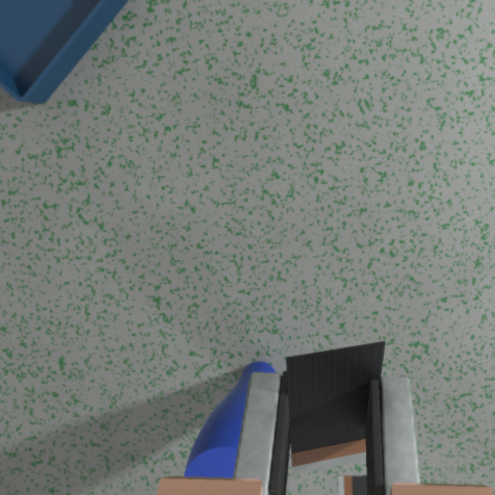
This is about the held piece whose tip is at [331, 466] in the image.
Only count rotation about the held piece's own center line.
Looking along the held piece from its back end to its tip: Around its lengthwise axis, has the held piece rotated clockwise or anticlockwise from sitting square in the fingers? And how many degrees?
anticlockwise, 14 degrees
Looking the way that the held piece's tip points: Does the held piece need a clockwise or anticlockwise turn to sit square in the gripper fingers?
clockwise
